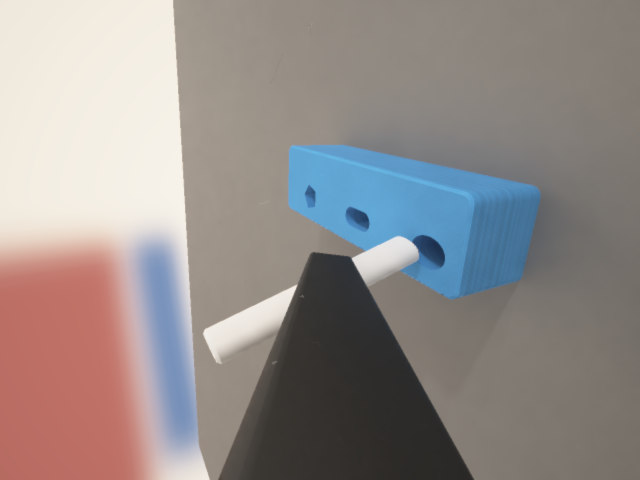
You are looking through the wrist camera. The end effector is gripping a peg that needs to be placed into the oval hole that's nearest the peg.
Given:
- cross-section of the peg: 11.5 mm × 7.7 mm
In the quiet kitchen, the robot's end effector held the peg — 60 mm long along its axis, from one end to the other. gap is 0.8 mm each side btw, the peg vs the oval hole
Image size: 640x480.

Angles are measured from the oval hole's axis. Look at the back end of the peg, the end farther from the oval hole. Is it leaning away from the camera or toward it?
Away
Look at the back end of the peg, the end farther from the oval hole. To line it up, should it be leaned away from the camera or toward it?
Toward it
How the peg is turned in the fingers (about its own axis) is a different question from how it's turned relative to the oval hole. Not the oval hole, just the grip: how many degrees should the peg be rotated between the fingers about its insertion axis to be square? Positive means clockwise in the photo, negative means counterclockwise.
17°
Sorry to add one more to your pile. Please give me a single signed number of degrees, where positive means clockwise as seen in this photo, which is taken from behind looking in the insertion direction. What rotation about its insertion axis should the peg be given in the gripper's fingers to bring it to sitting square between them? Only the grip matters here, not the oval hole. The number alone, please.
17
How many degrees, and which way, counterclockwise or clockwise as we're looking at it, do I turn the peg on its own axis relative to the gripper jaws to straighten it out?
17 degrees clockwise
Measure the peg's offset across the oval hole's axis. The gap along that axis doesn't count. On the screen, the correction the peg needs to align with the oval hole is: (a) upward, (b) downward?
(b) downward
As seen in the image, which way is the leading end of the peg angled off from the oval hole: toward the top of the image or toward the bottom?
top
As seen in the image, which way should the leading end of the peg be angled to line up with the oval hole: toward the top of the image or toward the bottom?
bottom
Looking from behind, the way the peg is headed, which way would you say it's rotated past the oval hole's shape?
Counterclockwise.
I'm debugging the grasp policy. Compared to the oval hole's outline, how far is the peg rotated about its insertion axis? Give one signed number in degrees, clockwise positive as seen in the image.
-5°
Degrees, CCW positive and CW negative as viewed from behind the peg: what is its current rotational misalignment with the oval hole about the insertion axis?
5°
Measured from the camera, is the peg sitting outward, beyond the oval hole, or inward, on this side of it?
Outward
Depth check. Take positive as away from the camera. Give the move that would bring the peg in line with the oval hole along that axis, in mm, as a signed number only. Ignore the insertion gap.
-6
